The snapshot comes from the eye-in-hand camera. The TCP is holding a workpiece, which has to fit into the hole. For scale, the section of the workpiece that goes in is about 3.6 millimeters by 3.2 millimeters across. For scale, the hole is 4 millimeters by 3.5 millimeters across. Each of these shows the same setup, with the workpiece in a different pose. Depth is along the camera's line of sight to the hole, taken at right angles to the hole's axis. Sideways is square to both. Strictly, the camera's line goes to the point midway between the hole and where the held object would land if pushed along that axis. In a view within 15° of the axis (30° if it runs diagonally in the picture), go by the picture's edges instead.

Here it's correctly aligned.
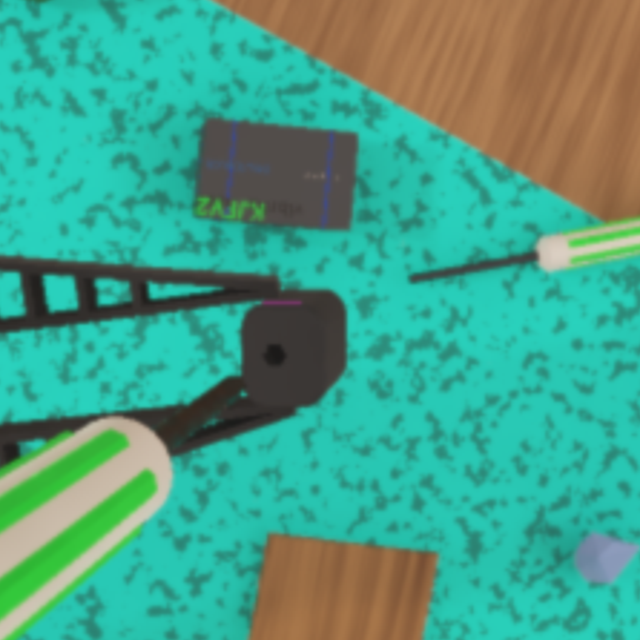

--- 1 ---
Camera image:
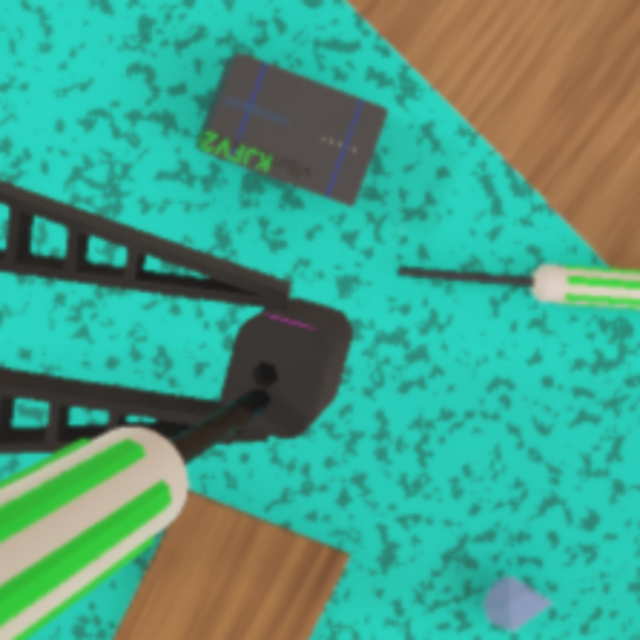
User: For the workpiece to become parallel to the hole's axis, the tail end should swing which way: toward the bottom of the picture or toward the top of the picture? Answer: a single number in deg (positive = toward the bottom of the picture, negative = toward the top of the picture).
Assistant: 1

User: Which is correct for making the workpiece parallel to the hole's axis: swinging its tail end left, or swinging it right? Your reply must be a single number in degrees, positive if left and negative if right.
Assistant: -2

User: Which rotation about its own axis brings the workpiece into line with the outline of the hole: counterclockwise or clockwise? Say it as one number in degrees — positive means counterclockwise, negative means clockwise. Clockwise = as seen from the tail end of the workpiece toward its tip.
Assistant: -13

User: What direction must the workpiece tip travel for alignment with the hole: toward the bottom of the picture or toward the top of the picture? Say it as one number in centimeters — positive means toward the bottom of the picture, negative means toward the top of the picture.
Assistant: -0.35
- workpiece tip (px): x=259, y=399
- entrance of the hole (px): x=265, y=374
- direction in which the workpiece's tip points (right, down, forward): [0.38, 0.05, 0.93]

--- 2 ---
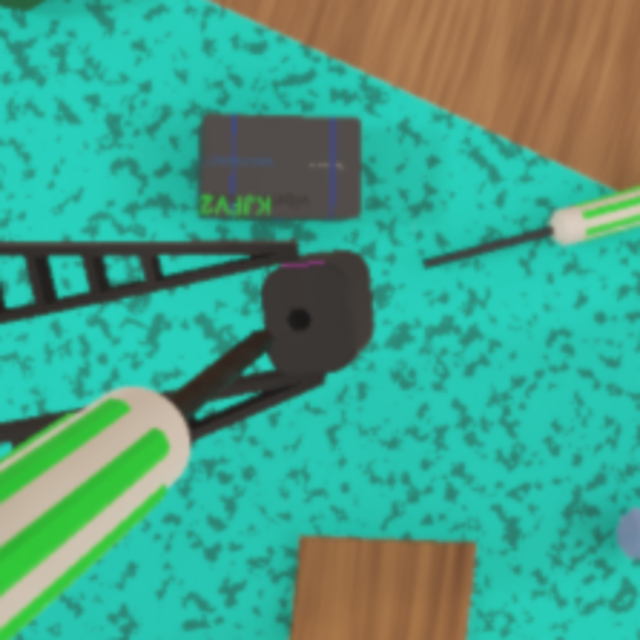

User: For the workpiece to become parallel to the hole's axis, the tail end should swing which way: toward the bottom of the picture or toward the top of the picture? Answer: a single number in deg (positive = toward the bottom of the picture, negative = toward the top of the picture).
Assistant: -4

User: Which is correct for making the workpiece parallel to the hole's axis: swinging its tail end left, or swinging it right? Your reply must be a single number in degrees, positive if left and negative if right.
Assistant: -3

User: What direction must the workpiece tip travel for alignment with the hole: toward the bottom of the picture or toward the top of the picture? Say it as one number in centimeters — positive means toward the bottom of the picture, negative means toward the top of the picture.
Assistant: -0.05
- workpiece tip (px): x=263, y=339
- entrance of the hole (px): x=299, y=319
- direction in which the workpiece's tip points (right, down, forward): [0.38, -0.04, 0.92]

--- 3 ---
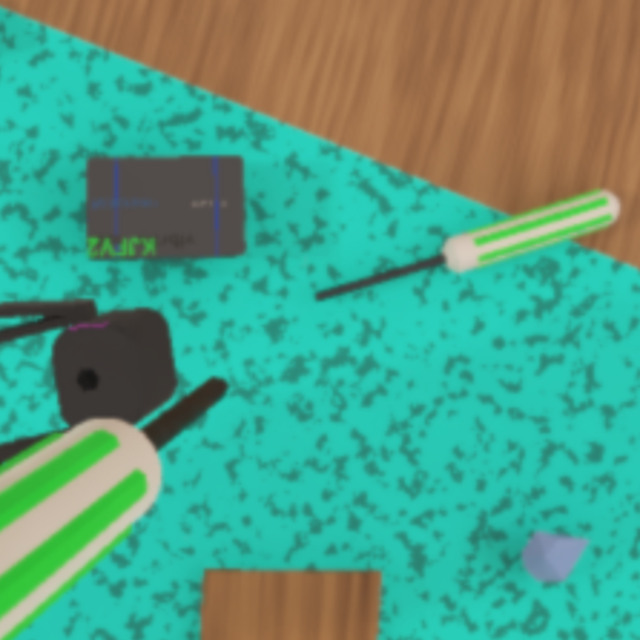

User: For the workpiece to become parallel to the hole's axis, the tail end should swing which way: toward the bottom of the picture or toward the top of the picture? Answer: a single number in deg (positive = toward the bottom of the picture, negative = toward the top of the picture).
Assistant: 0

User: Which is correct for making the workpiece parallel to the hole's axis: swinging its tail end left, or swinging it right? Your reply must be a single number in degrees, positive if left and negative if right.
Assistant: 0

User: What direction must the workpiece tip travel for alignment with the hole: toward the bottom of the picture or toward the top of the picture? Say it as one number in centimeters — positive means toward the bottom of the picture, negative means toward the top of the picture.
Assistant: 0.21
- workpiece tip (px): x=217, y=387
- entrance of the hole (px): x=87, y=379
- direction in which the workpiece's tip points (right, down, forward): [0.32, 0.03, 0.95]

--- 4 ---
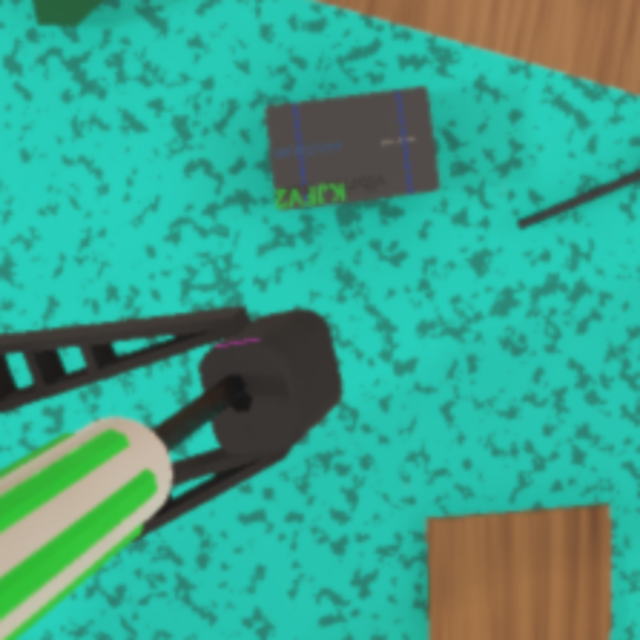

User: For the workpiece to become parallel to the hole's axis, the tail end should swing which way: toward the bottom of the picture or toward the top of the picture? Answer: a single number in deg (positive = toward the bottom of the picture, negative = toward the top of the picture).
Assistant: 6

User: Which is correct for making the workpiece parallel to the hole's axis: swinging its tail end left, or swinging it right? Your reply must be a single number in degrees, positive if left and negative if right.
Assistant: 7

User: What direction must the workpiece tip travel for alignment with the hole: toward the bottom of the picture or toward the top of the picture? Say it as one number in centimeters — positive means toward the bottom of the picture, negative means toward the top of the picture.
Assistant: 0.23
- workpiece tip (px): x=234, y=385
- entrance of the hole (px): x=240, y=400
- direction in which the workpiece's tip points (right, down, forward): [0.34, 0.03, 0.94]

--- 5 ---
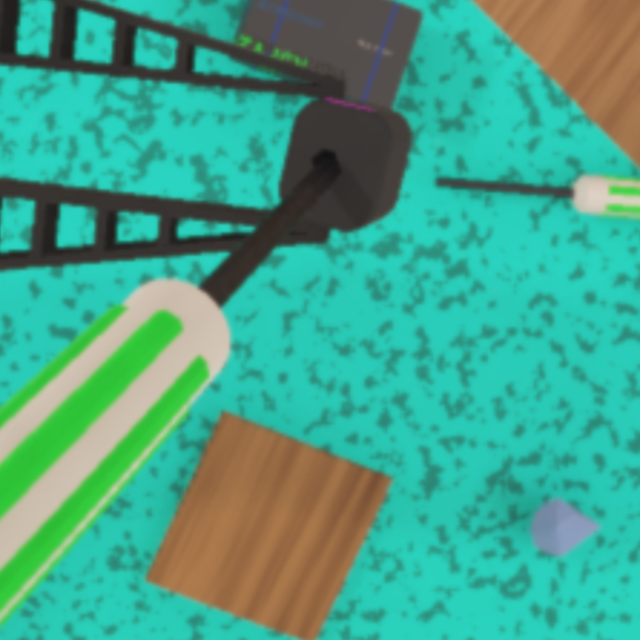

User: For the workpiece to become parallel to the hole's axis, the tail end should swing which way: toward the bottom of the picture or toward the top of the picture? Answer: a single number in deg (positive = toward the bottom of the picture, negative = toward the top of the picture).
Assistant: -18

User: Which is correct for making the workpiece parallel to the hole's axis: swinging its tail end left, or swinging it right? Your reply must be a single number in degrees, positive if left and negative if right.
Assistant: -8

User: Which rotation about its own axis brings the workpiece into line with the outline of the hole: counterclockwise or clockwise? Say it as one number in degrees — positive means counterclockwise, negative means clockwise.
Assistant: -5

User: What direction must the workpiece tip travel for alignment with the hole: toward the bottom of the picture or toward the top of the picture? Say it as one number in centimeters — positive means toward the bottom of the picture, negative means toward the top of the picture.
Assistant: -0.09
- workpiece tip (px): x=329, y=168
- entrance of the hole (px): x=325, y=162
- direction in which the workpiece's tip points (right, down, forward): [0.46, -0.27, 0.85]

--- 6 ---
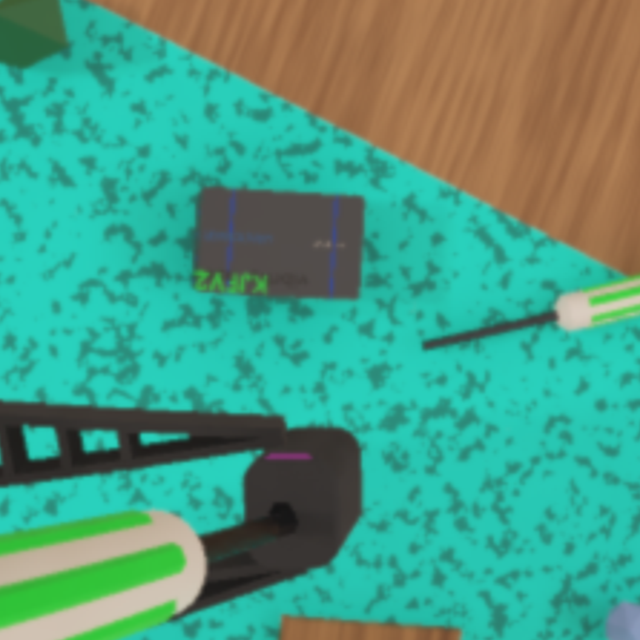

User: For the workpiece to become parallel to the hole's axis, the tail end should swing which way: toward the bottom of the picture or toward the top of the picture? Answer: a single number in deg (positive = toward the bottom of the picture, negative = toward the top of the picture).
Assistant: 11

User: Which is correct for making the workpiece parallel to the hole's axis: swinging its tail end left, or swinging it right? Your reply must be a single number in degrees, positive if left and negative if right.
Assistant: -5

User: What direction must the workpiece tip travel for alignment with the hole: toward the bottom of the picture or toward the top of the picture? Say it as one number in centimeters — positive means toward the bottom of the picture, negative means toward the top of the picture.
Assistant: -0.11
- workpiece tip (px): x=287, y=522
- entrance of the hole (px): x=281, y=513
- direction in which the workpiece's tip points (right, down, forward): [0.42, 0.21, 0.89]

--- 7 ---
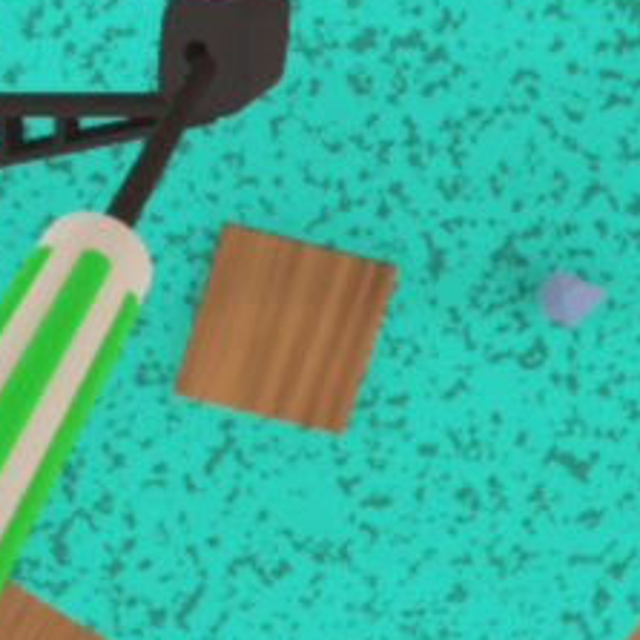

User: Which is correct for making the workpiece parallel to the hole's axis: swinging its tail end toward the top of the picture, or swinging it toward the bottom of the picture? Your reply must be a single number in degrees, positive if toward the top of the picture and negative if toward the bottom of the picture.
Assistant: 14

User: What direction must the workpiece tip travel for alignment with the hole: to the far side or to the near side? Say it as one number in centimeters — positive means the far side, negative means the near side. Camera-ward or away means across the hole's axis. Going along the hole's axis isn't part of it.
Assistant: 0.27
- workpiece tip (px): x=205, y=65
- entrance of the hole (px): x=196, y=53
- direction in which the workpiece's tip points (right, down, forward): [0.29, -0.41, 0.86]
